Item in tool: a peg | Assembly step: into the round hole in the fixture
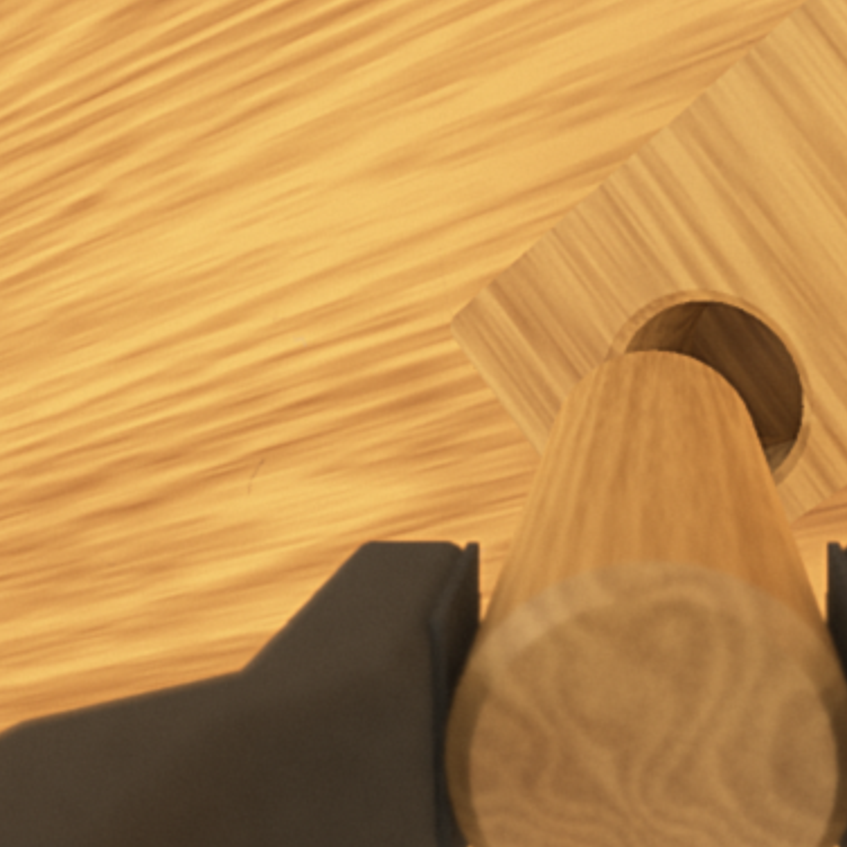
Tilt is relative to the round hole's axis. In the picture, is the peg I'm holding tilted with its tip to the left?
Yes

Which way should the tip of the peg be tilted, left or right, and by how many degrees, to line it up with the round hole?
Right, 21 degrees

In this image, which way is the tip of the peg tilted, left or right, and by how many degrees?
Left, 21 degrees

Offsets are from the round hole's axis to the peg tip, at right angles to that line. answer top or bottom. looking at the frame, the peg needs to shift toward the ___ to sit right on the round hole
top

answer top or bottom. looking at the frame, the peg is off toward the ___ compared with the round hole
bottom
